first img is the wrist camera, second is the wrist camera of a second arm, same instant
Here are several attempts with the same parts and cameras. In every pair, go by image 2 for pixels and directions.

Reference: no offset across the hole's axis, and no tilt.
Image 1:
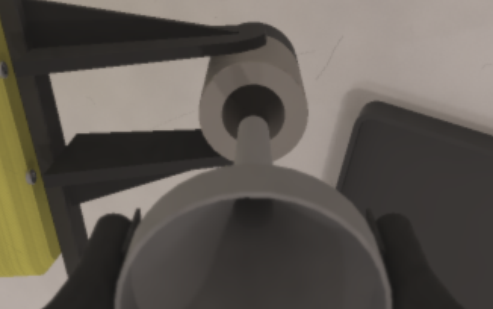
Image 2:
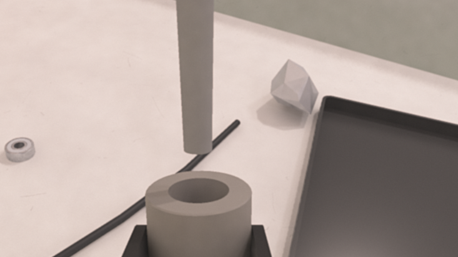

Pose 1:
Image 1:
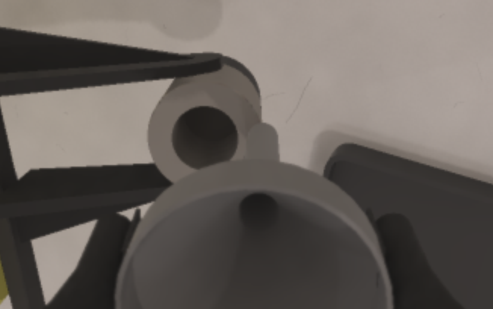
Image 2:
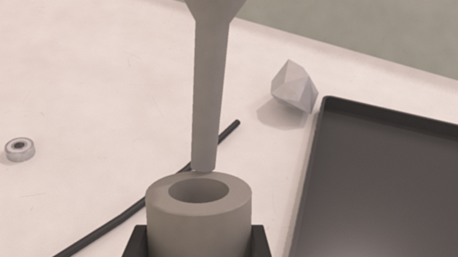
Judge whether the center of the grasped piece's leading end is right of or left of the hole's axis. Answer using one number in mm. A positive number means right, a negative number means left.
1.4
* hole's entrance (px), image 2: [198, 189]
